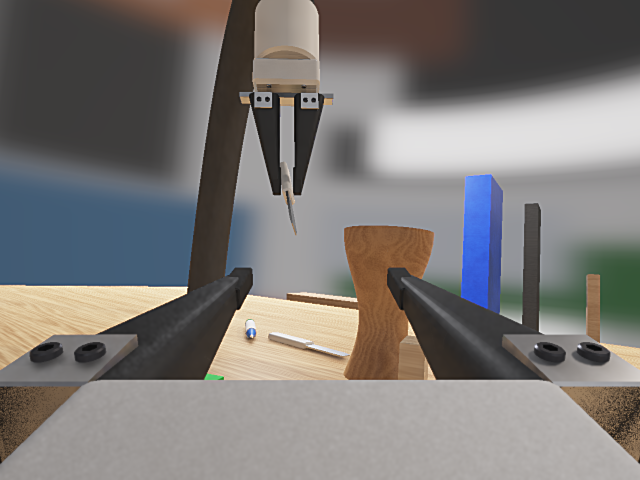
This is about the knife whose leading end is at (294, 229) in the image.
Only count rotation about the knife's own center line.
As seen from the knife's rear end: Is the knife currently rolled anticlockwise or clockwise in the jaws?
clockwise
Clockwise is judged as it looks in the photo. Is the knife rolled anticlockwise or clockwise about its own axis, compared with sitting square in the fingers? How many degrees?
15 degrees anticlockwise
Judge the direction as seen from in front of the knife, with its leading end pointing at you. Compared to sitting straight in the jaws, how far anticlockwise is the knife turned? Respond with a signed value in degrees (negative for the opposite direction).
+15
